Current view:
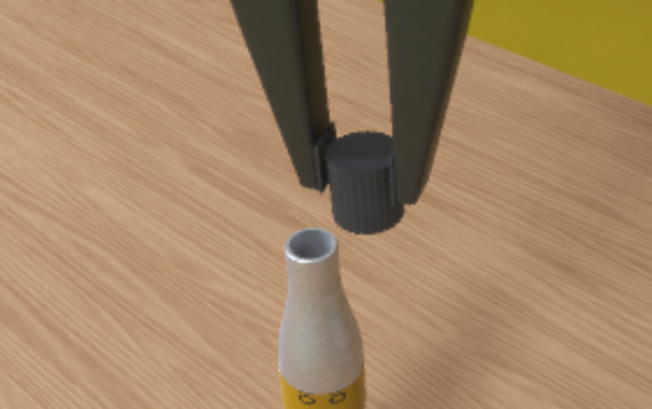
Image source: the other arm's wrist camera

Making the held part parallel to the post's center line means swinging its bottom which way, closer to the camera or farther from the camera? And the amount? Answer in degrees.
2 degrees farther

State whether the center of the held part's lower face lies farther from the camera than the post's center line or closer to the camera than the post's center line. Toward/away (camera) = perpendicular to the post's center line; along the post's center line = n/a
closer

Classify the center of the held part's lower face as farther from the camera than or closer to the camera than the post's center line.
closer

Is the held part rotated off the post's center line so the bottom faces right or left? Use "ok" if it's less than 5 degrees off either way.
ok

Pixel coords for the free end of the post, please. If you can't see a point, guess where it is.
(311, 244)

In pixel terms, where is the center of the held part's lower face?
(368, 212)

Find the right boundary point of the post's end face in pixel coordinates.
(337, 242)

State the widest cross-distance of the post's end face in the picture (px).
53

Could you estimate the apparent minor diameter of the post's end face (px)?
35

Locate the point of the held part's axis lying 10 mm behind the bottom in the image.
(365, 180)

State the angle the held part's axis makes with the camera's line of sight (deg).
53

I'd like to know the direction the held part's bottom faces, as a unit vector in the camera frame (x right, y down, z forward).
[0.09, 0.86, 0.50]

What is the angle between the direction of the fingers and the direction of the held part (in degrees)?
0

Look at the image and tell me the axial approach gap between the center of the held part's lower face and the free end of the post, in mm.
17.0

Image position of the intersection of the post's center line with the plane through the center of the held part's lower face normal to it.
(306, 194)

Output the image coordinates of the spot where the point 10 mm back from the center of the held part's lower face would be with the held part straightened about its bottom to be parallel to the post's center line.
(366, 181)
